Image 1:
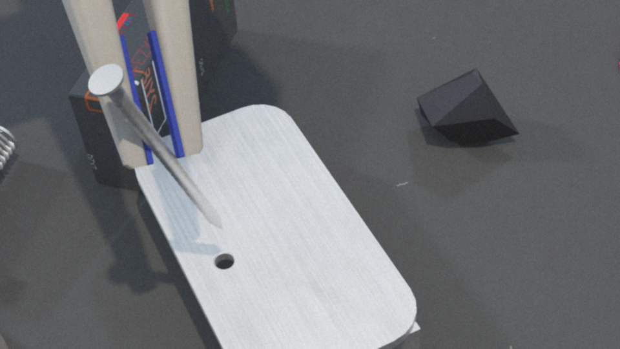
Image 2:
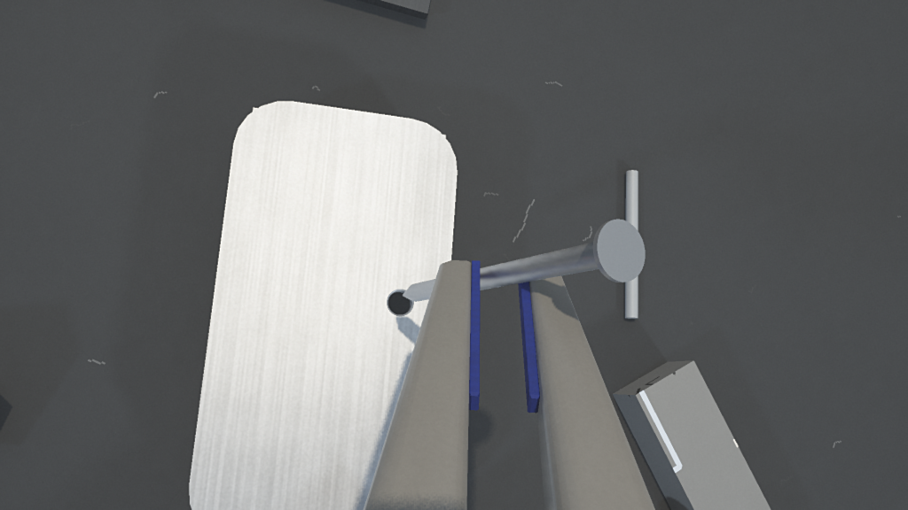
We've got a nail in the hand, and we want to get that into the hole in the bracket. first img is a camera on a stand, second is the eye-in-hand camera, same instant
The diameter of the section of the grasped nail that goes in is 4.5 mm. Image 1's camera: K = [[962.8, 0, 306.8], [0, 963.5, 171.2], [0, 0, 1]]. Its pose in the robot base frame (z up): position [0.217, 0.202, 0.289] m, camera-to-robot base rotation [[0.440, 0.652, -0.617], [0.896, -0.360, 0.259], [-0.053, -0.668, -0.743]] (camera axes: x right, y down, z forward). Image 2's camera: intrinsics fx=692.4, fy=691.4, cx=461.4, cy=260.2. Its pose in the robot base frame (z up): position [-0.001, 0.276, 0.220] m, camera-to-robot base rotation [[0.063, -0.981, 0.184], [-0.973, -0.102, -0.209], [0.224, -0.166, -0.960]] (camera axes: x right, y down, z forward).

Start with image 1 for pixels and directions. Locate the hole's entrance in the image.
(224, 260)
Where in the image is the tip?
(222, 228)
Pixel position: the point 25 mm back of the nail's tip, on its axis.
(191, 188)
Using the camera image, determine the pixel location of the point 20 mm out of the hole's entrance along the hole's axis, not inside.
(217, 223)
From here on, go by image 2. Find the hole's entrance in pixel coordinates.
(400, 302)
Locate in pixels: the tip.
(403, 295)
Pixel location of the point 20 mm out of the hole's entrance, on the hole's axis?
(411, 294)
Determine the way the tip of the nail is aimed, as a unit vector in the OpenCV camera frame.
[-0.50, 0.13, 0.86]
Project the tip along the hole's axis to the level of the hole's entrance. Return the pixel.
(395, 302)
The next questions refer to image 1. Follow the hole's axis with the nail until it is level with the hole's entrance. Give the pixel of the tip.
(228, 259)
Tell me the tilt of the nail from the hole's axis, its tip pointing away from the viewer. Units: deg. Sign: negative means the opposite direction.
4
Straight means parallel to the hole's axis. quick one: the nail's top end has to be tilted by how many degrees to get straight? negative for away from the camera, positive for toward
-4°
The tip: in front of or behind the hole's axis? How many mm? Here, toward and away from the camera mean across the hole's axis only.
0.3 mm behind
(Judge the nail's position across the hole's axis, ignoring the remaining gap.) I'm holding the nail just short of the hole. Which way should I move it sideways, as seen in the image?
Left.
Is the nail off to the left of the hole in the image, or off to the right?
It's off to the right.
